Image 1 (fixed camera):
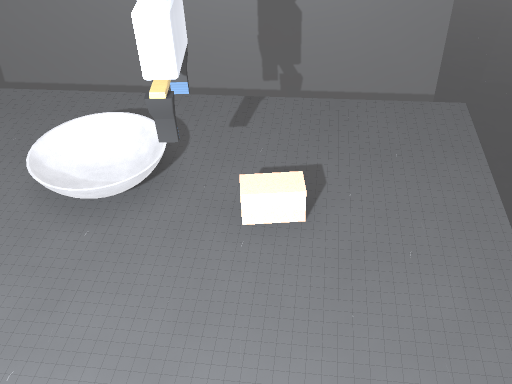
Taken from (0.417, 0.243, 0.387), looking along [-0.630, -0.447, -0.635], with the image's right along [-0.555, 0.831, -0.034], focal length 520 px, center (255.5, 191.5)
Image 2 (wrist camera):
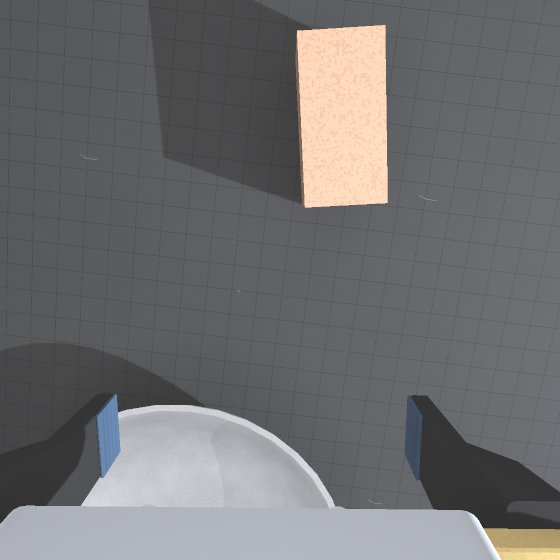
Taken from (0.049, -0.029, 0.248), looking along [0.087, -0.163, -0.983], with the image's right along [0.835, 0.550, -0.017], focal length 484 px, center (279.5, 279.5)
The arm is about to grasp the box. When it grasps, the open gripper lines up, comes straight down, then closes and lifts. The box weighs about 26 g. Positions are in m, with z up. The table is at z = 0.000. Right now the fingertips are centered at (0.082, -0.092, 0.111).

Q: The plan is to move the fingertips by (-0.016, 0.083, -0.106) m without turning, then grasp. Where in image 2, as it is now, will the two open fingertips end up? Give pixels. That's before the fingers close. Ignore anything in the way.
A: (248, 175) and (428, 174)

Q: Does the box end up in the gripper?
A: Yes.

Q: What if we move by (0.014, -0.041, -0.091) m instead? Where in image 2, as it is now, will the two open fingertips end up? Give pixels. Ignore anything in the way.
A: (164, 414) and (337, 416)

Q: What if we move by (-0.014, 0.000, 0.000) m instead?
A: (79, 399) and (368, 401)
